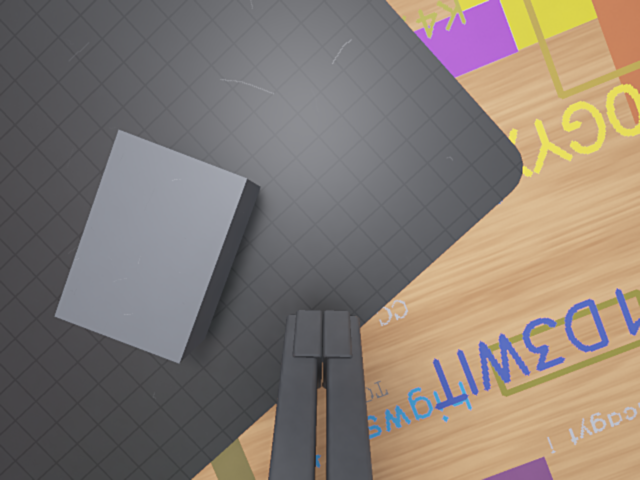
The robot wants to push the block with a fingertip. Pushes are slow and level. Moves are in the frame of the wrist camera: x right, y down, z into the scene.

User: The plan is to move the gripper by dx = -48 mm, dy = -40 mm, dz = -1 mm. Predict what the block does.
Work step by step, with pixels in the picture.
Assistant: The push goes from (322, 328) to (195, 224).
In the picture, it goes mostly left.
The center of mass is at (166, 246).
The push's line passes above the center of mass.
Pushing left, above the center of mass, turns it counterclockwise.
Answer: It slides, and turns counterclockwise by about 20° (seen from above).

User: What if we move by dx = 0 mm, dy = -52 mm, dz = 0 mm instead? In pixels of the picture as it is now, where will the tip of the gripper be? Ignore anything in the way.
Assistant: (322, 194)
